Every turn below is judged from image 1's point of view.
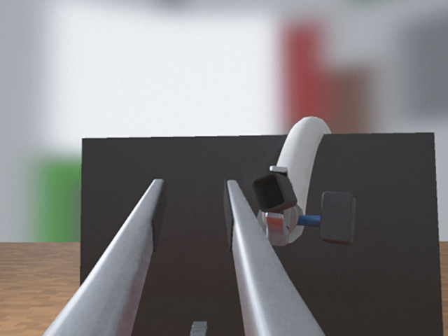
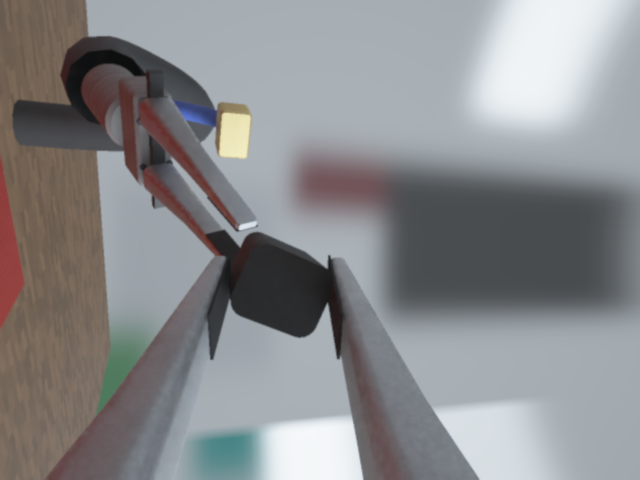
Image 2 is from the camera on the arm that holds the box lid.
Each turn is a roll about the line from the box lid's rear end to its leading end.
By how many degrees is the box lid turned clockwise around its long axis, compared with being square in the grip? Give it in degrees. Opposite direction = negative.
-24
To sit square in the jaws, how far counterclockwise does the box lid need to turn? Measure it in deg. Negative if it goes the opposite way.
-24
